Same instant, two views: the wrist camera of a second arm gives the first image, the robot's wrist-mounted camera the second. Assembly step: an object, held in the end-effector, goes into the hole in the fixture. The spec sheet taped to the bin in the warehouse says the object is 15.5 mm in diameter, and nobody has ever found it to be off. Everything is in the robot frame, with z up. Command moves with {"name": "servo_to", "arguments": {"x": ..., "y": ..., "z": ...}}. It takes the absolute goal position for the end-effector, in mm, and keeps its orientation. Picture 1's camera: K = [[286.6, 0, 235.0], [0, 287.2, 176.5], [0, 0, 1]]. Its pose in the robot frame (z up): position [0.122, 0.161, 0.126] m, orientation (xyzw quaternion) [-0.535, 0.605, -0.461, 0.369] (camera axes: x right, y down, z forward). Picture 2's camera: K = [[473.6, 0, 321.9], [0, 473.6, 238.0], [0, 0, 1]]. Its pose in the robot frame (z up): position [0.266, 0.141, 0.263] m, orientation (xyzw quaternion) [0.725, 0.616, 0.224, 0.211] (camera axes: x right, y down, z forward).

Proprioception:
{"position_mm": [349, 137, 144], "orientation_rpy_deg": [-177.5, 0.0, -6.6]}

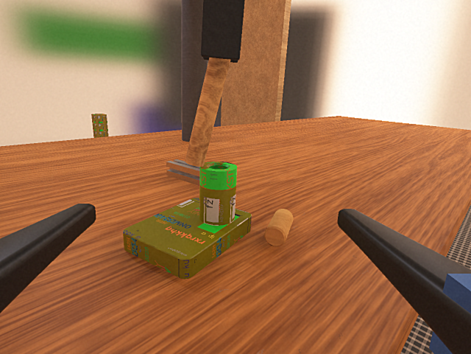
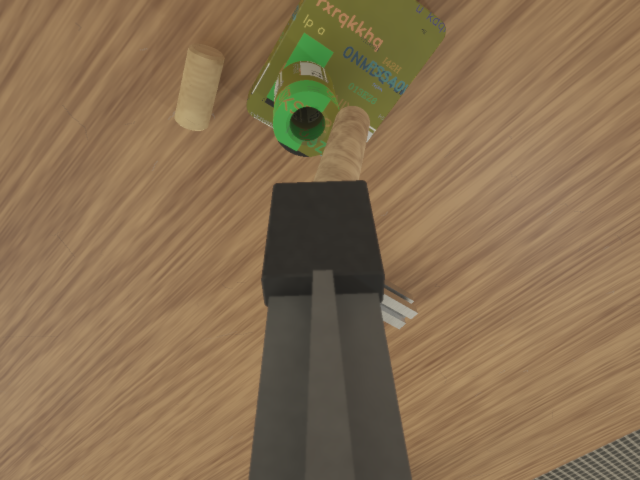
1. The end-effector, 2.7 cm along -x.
{"name": "servo_to", "arguments": {"x": 322, "y": 137, "z": 144}}
